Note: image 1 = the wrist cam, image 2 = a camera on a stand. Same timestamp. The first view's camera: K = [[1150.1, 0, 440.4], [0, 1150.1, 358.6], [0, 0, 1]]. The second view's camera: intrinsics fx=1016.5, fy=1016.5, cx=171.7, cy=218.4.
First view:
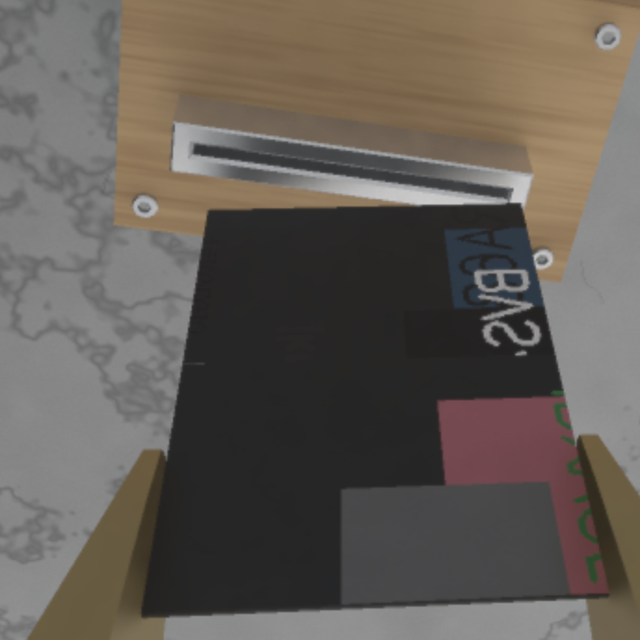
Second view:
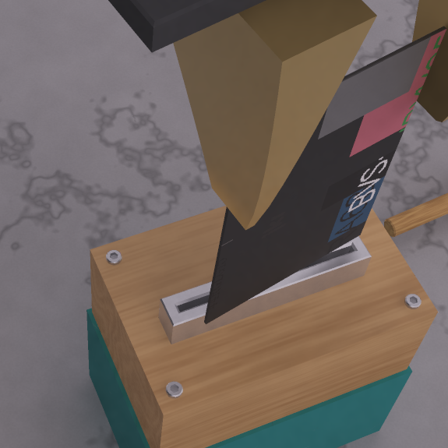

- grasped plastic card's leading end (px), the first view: (365, 207)
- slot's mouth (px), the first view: (354, 173)
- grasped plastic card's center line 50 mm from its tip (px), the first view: (371, 399)
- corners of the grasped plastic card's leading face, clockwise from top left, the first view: (216, 209), (513, 202), (513, 206), (216, 213)
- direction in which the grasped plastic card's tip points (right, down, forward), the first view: [-0.07, -0.64, 0.77]
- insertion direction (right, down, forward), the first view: [-0.08, -0.61, 0.79]
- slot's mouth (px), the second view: (268, 276)
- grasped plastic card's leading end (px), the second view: (284, 277)
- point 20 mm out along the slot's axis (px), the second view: (277, 237)
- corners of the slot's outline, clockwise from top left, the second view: (178, 304), (350, 244), (354, 250), (181, 310)
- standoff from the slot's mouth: 4.2 mm
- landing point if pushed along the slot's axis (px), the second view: (282, 285)
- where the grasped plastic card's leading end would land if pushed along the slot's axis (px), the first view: (365, 195)
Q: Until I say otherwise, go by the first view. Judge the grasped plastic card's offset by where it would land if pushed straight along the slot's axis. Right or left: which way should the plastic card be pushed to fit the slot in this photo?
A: It should be pushed to the left.
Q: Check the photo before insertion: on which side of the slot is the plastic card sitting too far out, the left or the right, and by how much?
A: The right, 1.8 mm
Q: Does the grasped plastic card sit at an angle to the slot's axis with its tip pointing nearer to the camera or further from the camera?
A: nearer
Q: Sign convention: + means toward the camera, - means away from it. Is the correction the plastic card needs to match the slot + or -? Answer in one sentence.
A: The correction is +.
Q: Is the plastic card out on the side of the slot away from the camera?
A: Yes
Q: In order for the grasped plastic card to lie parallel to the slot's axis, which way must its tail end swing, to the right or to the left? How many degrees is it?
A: right, 1 degree
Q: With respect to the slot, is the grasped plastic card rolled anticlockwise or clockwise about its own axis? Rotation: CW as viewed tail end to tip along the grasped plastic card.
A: anticlockwise
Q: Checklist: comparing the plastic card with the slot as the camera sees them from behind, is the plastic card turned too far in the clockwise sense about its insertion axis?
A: No
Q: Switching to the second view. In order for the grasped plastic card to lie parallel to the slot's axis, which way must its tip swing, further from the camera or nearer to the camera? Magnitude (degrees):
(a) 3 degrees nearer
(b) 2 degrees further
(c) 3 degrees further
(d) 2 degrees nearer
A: d
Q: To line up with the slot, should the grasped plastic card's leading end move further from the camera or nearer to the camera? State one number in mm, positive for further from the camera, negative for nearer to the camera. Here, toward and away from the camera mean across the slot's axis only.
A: +1.5
